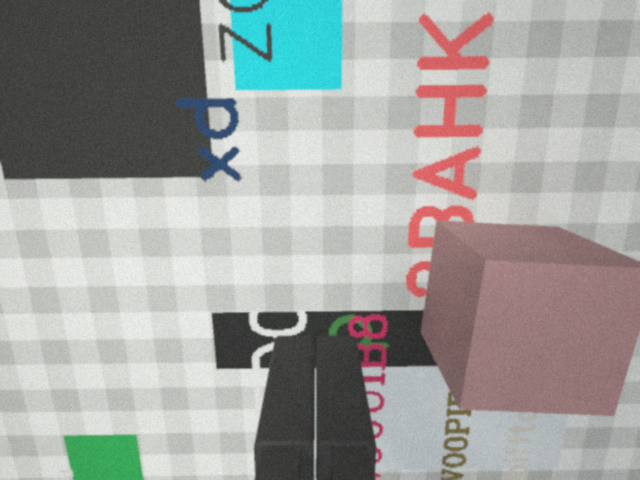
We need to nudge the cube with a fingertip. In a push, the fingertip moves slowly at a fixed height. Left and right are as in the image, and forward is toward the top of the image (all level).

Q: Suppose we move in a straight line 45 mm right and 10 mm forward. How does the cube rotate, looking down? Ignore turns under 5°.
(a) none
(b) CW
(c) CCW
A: a

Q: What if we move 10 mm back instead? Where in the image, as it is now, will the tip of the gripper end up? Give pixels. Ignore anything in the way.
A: (315, 386)

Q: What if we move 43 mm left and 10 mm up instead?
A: (127, 375)

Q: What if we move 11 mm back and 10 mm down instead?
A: (315, 367)
